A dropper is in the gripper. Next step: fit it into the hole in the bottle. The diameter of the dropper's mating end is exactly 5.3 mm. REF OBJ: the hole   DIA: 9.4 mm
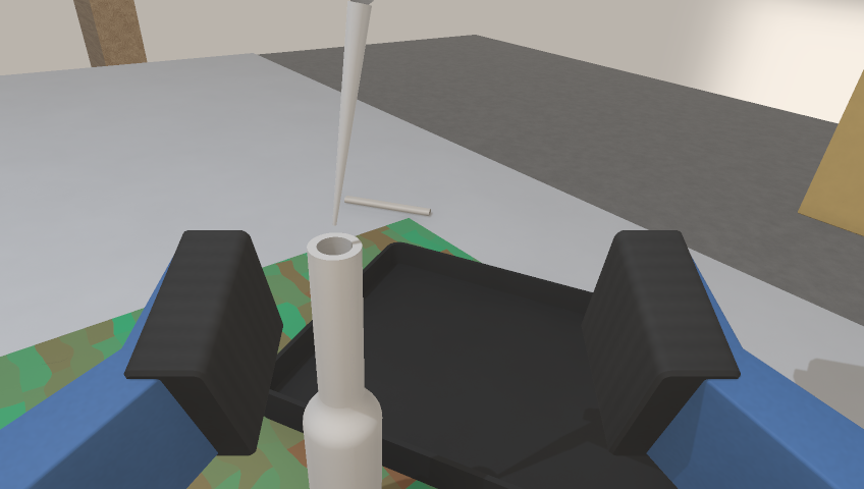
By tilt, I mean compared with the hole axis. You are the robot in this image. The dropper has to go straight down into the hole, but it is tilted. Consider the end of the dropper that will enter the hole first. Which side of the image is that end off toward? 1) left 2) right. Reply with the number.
1

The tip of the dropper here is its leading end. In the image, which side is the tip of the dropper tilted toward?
Left

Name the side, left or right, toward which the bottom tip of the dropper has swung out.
left

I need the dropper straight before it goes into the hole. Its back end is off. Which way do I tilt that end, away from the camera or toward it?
Toward the camera.

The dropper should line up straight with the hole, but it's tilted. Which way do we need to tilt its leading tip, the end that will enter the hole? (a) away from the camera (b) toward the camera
a
